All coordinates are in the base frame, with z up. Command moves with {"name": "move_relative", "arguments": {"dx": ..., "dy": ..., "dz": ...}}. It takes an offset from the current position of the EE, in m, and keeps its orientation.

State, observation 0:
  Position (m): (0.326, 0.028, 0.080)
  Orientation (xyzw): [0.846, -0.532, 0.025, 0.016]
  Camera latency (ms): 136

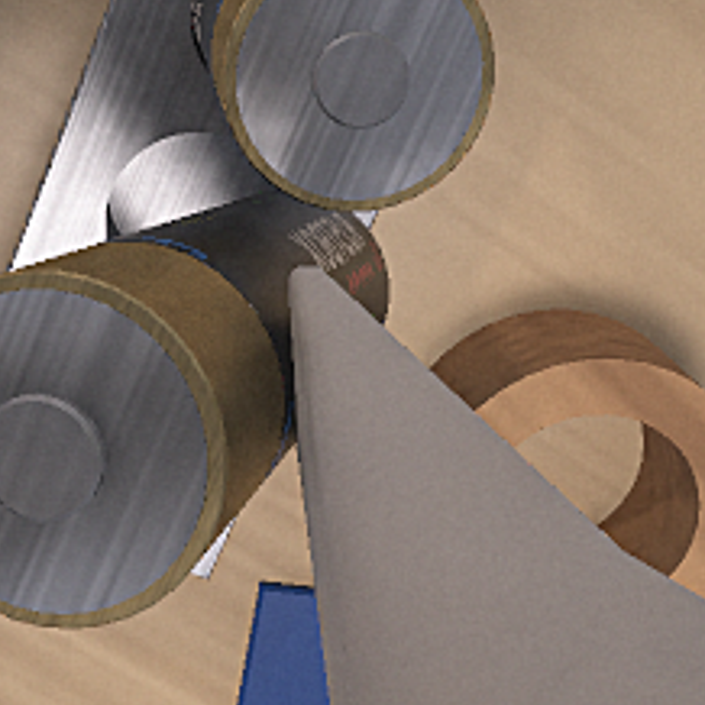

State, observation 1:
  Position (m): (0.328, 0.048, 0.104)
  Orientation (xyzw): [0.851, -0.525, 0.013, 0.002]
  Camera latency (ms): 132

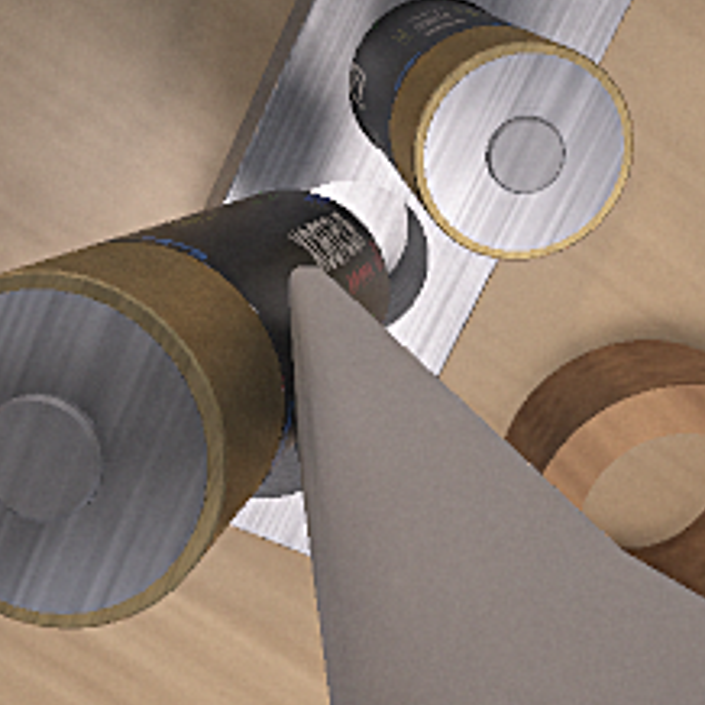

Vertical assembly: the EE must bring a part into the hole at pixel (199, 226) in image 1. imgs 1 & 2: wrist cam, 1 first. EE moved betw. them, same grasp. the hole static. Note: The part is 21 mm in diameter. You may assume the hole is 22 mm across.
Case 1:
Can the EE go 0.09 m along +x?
{"name": "move_relative", "arguments": {"dx": 0.090, "dy": 0.000, "dz": 0.000}}
